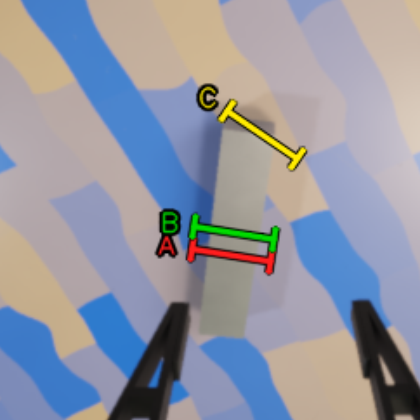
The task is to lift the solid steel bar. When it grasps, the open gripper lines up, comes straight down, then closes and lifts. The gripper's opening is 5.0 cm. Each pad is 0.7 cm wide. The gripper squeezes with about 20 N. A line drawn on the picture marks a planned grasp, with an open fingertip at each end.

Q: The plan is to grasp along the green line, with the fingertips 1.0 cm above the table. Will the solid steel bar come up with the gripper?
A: Yes
